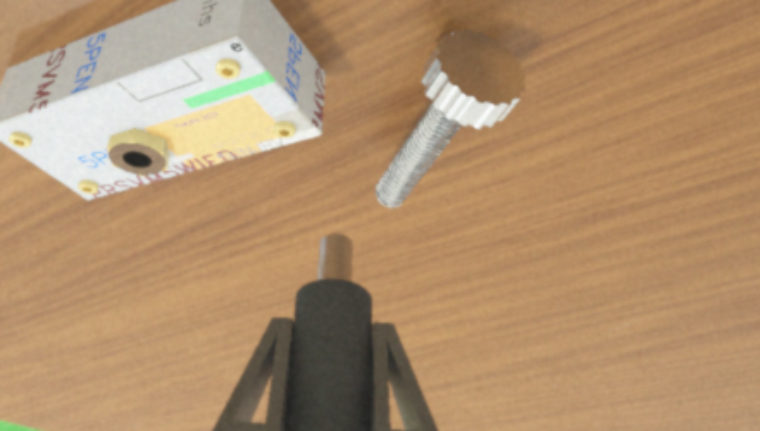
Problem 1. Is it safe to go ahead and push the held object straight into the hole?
No. Swing the held object's back end 6° farther from the camera, pivoting on its tip. Move the held object 38.1 mm left and 27.4 mm farther from the camera. Then slide it straight in.

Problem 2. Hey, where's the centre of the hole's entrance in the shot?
(137, 159)

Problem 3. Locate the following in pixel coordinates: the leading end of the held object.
(336, 239)

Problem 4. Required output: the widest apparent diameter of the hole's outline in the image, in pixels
31 px

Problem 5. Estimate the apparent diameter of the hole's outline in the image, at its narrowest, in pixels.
16 px

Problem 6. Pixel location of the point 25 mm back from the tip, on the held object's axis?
(329, 387)

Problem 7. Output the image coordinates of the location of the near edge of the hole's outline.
(137, 151)

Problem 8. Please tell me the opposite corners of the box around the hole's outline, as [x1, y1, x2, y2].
[122, 150, 152, 167]

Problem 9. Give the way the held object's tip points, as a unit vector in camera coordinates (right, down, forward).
[0.04, -0.74, 0.67]

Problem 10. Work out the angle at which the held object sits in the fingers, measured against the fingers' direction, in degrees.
14°

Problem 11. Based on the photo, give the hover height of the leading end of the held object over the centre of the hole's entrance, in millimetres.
27.4 mm

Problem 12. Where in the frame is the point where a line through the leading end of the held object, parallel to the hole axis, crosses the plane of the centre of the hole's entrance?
(342, 109)

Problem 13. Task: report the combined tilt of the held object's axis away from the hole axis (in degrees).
7°
